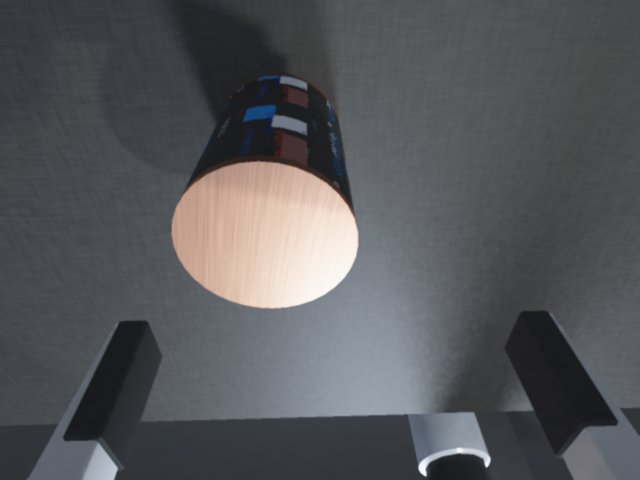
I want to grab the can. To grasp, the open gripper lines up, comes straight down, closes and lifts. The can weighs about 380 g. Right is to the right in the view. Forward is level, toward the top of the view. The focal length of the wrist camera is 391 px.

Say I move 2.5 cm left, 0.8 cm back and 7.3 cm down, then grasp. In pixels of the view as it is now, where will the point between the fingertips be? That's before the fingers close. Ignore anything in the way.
(268, 215)

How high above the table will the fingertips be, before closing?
9.0 cm

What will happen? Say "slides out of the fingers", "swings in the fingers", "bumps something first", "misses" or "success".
success

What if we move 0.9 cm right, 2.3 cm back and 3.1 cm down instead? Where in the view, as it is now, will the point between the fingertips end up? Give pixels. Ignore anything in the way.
(352, 307)

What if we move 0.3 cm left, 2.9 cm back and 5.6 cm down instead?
(319, 274)

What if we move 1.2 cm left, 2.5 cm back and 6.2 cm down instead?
(298, 260)

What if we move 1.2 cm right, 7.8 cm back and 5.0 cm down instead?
(349, 352)

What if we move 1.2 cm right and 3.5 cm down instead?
(363, 255)

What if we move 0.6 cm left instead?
(314, 334)

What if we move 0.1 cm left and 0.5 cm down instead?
(330, 320)
